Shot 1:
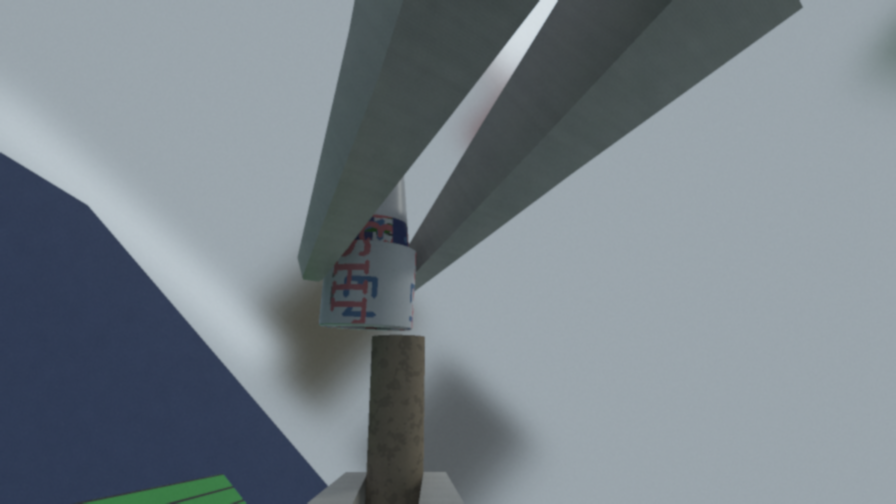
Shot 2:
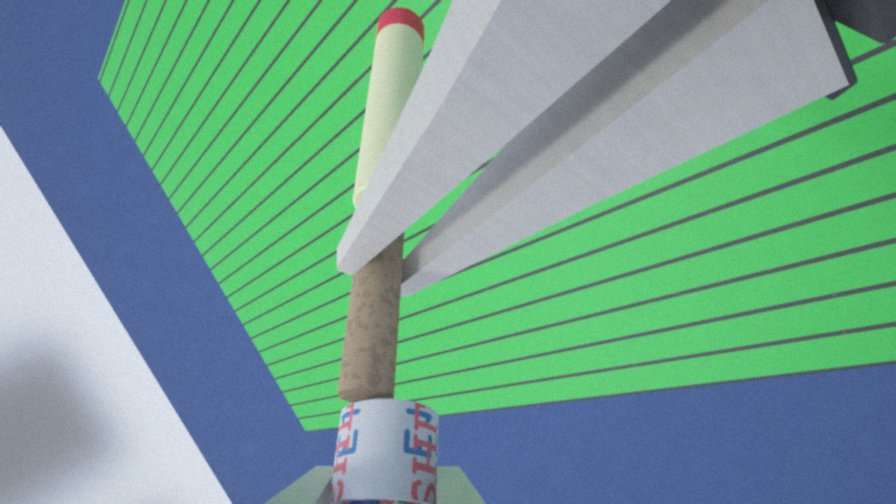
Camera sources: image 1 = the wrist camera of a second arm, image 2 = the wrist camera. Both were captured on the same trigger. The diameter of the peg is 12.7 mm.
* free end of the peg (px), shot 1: (398, 336)
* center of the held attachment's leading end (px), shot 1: (366, 327)
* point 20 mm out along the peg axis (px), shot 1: (400, 255)
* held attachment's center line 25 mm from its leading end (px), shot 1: (373, 228)
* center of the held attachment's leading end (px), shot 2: (390, 414)
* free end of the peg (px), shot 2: (365, 396)
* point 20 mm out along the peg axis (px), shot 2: (356, 496)
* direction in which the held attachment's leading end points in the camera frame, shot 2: [0.00, -0.81, 0.59]
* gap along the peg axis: 2.2 mm
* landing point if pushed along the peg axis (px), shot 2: (390, 404)
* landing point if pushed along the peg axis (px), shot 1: (365, 337)
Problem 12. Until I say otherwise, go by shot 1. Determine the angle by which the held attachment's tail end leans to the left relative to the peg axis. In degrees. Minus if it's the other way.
-2
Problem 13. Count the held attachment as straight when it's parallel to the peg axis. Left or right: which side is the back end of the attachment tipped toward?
Right
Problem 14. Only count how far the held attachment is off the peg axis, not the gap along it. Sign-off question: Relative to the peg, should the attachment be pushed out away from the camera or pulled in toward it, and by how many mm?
In toward the camera, 2.5 mm
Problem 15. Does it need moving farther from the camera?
No.
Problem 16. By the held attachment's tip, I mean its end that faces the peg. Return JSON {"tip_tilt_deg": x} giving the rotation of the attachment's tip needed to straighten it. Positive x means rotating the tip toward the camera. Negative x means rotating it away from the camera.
{"tip_tilt_deg": 2}
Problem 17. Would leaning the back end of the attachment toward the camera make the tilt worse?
Yes
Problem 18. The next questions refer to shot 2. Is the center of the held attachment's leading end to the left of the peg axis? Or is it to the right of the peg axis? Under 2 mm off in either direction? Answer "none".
right
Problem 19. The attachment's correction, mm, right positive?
-5.9 mm
